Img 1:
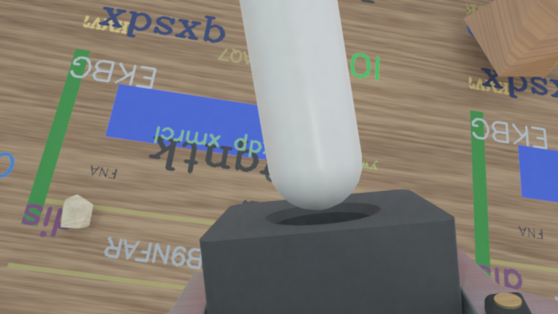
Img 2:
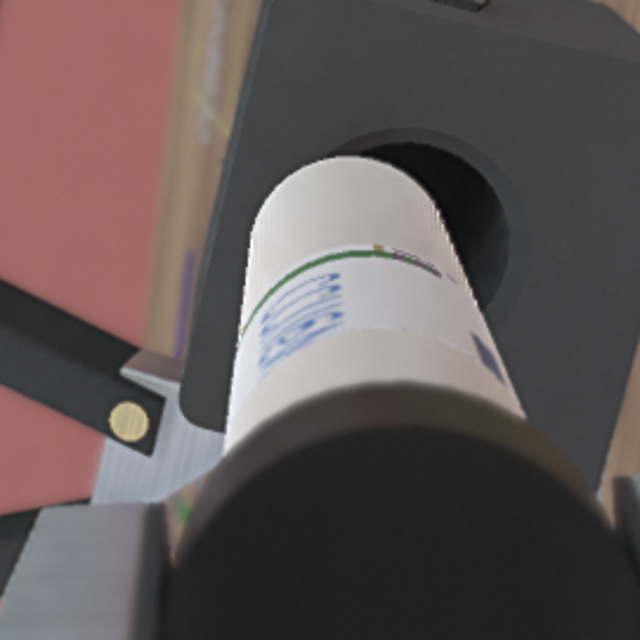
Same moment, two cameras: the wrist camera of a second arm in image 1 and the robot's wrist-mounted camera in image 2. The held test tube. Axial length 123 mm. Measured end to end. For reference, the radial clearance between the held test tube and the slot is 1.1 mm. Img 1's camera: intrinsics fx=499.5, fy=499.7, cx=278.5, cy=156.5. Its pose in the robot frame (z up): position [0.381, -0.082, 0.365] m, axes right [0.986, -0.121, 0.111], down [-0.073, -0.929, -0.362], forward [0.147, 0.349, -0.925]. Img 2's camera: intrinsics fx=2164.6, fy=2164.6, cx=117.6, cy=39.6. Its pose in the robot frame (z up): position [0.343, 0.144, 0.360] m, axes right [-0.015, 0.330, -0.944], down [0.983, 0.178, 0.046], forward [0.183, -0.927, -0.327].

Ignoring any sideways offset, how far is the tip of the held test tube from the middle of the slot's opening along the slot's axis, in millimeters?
2.2 mm
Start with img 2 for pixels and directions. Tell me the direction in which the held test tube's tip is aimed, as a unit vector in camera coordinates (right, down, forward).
[0.08, -0.08, 0.99]
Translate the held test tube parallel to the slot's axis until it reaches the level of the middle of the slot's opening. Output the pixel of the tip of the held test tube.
x=345, y=233
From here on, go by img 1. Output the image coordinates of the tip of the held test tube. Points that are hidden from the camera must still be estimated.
x=322, y=208
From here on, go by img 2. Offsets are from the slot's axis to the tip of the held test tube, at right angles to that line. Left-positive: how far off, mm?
6.4 mm
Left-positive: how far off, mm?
6.4 mm
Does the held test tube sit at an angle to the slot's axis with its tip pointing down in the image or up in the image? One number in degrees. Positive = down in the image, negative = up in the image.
+4
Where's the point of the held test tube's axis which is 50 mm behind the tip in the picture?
x=360, y=341
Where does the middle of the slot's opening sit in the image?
x=406, y=248
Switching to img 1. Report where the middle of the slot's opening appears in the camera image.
x=322, y=212
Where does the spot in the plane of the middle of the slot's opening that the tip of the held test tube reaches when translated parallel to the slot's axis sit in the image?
x=323, y=218
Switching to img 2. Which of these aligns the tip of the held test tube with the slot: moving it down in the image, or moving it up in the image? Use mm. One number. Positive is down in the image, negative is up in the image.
+1.5
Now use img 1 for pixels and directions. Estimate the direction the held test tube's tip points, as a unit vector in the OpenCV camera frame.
[0.17, 0.98, 0.07]
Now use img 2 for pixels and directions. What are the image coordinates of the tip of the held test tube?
x=346, y=238
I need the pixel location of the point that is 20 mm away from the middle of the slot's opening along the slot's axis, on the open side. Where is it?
x=417, y=298
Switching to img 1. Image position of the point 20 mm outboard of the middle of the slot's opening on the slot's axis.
x=314, y=125
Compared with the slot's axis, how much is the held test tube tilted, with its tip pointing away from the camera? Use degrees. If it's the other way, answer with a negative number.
+1
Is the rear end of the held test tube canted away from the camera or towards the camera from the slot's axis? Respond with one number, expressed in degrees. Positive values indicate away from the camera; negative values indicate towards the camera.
-1
